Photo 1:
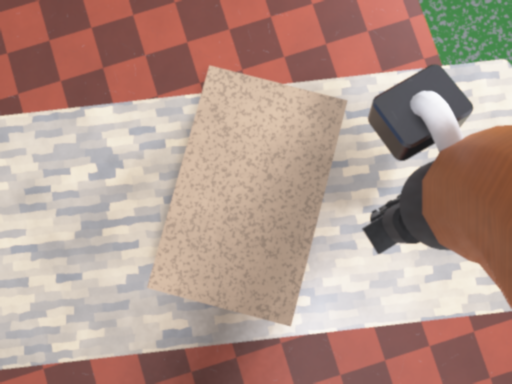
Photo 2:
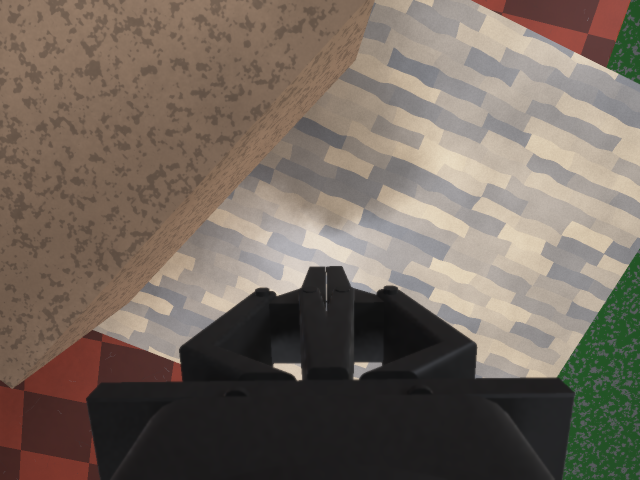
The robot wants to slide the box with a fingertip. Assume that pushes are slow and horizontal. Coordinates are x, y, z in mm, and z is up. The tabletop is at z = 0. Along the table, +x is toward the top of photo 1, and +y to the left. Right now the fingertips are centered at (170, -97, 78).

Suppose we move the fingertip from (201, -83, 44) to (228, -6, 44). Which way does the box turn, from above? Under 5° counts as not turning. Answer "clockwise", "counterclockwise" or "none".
counterclockwise
